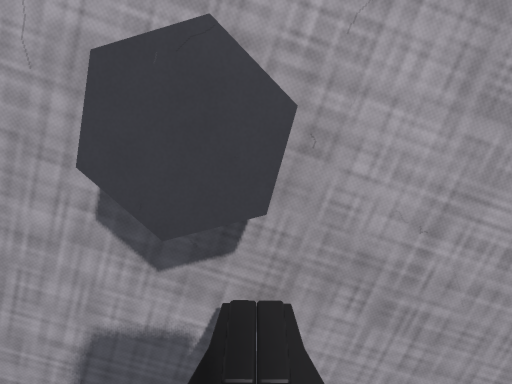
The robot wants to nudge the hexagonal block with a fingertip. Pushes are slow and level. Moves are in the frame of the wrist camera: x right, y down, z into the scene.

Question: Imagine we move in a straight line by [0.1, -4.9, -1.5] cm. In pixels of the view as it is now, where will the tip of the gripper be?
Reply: [261, 170]

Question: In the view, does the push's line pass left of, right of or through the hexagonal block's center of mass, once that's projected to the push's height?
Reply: Right of it

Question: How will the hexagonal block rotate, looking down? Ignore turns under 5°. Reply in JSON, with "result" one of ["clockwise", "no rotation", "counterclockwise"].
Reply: {"result": "counterclockwise"}
